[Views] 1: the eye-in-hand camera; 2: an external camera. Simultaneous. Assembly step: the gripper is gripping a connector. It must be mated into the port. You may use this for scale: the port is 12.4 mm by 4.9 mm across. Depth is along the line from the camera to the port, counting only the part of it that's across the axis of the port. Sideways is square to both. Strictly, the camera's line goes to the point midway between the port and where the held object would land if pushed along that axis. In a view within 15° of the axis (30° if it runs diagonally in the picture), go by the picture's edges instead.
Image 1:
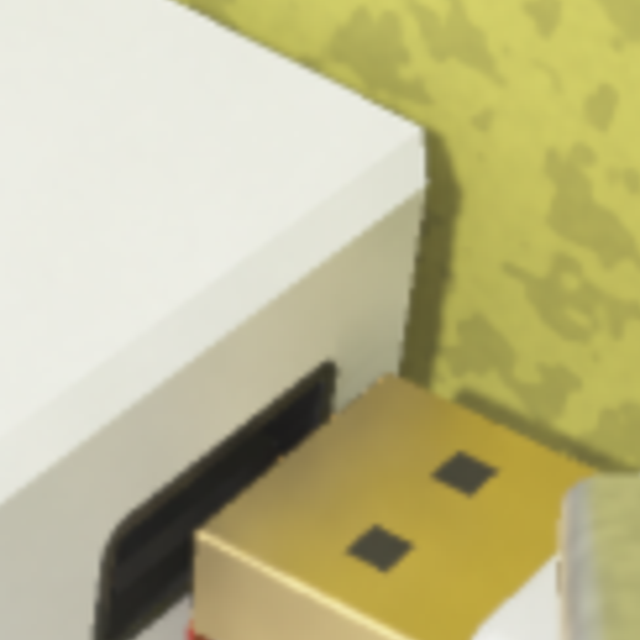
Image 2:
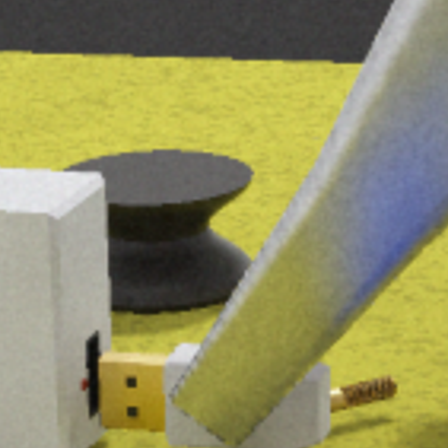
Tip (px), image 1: (288, 495)
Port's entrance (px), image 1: (216, 508)
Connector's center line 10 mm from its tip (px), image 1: (520, 613)
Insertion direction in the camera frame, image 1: [-0.80, -0.34, 0.49]
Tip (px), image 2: (102, 389)
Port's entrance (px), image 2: (94, 374)
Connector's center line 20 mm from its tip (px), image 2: (219, 397)
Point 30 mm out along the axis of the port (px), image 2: (268, 389)
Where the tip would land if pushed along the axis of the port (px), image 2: (94, 388)
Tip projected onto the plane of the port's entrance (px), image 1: (257, 477)
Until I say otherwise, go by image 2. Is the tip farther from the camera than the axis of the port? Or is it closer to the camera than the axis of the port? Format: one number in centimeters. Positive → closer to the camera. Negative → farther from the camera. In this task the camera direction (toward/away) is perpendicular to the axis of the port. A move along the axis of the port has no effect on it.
-0.08
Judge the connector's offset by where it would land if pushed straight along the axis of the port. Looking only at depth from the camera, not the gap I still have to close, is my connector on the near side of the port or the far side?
It's on the far side.
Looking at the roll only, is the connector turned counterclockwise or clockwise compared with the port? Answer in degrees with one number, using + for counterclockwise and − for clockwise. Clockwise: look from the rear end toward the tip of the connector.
1.1
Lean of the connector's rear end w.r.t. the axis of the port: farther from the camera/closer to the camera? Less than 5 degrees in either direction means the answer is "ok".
ok
